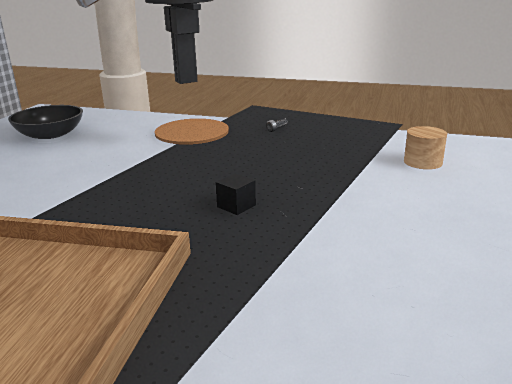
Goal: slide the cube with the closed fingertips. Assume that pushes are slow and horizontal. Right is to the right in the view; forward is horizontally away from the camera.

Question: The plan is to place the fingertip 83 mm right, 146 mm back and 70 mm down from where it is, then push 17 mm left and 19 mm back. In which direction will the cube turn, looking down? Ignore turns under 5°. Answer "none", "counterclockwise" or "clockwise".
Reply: counterclockwise
